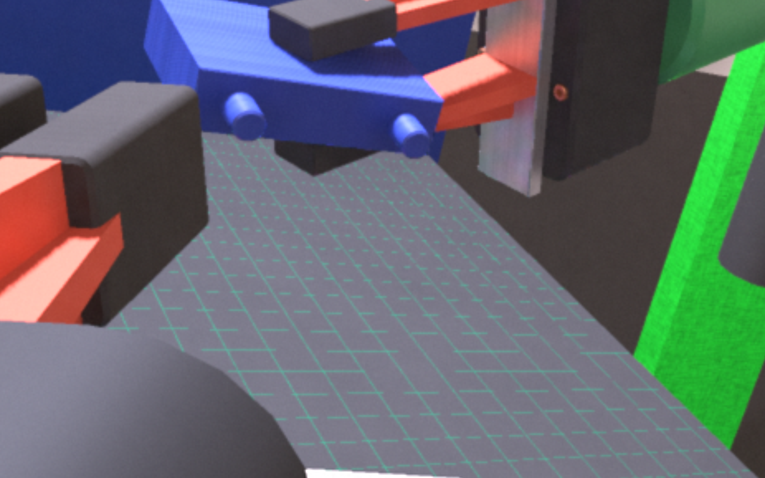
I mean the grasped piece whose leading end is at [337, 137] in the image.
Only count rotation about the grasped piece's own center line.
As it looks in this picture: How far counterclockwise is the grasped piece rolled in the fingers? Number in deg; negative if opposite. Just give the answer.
-15

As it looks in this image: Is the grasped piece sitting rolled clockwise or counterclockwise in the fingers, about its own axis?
clockwise

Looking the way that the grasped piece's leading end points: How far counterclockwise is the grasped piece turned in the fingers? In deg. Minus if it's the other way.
+15
